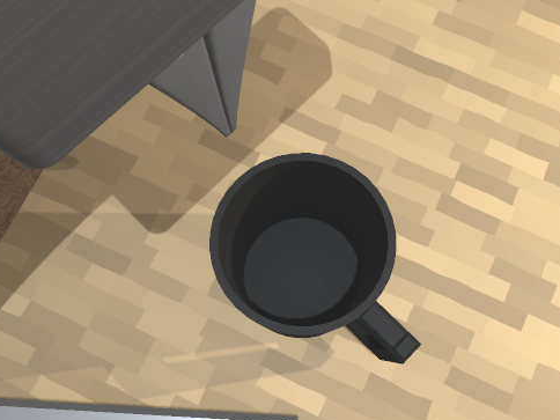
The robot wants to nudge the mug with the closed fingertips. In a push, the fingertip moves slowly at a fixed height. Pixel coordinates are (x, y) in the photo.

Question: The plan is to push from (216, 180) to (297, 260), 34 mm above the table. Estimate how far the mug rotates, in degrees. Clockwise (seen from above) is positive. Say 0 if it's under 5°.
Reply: 0
